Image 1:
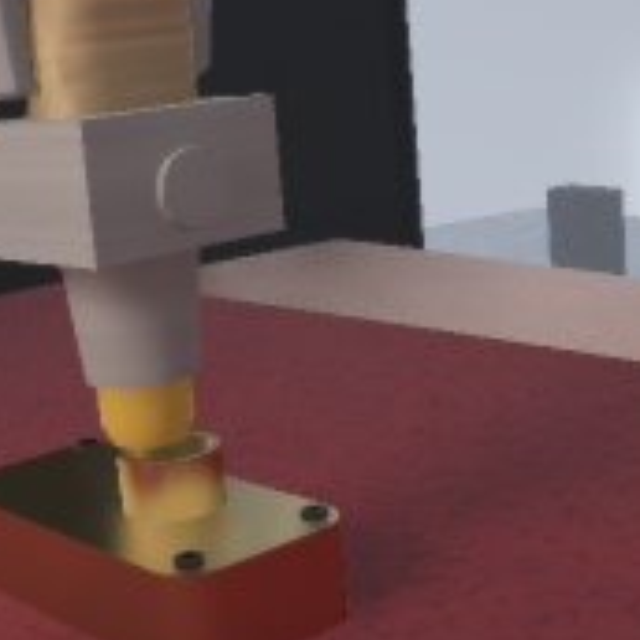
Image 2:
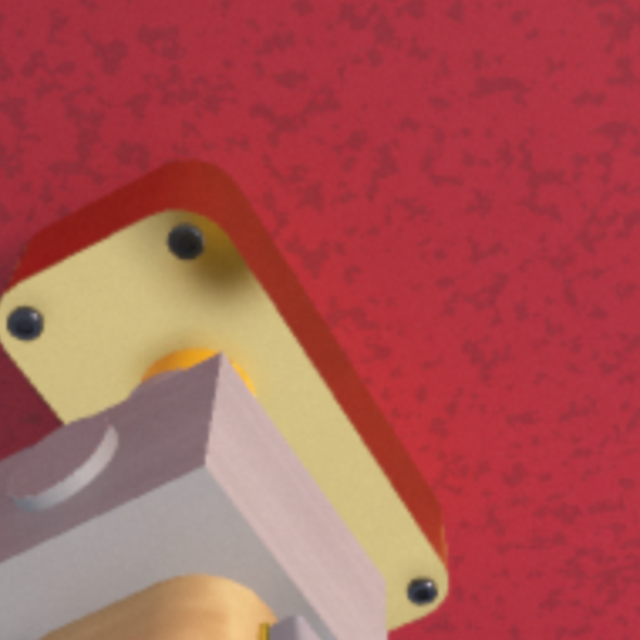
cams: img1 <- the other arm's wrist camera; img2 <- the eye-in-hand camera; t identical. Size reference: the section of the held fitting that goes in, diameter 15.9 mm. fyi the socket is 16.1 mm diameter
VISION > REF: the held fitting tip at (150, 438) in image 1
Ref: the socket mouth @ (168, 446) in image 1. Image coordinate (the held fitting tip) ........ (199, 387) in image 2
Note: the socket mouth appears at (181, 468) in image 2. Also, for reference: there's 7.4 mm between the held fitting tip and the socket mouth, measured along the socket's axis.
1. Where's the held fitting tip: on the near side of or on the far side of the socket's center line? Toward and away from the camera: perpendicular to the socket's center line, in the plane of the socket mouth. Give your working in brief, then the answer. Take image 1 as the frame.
Image 1: tip at (150, 438), socket at (168, 446)
Image 2: tip at (199, 387), socket at (181, 468)
Let g be the gap along the axis, d the offset away from image 1's camera, and s the offset to the right in image 1
s ≈ -2.9 mm
In image 1 it looks 1.8 mm out along the axis: 0.96 g + 0.28 d = 1.8
In image 2 it looks -11.3 mm out along the axis: 0.58 g + 0.81 d + 0.1 s = -11.3
Solving: g = 7.4 mm, d = -18.9 mm
Answer: Near side

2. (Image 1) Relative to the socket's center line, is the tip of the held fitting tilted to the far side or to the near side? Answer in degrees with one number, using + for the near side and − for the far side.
0

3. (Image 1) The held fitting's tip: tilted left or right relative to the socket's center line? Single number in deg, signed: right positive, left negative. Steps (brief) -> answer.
Tip at (150, 438)
50 mm back along its center line: (117, 141)
If it were straight, that would be at (117, 141)
The difference has a component of 0.2 px right
At about 6.2 px/mm, that's 0.2 / 6.2 = 0.0 mm
Its back end leans asin(0.0 / 50) = 0° that way
Answer: 0
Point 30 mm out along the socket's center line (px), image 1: (149, 285)
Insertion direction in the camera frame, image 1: [0.08, 0.95, 0.29]
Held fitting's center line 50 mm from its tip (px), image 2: (157, 629)
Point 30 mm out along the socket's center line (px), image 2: (158, 598)
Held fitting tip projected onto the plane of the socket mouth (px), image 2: (204, 360)
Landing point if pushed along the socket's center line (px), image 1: (155, 479)
